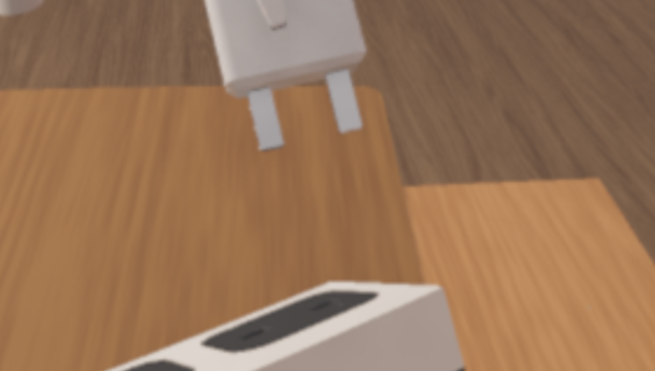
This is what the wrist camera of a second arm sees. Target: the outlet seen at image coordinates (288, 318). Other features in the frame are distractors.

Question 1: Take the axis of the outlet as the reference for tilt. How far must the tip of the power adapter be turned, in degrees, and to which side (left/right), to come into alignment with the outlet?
4 degrees, right

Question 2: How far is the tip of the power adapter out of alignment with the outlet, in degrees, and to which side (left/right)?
4 degrees, left

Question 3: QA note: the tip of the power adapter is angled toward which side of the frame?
Left

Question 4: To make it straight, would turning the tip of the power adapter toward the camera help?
No

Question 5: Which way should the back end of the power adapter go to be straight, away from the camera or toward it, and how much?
Toward the camera, 6 degrees.

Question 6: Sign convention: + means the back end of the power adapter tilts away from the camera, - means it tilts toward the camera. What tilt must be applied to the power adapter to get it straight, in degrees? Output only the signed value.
-6

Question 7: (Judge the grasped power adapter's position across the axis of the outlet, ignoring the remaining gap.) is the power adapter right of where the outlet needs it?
yes

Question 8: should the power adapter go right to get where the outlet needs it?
no
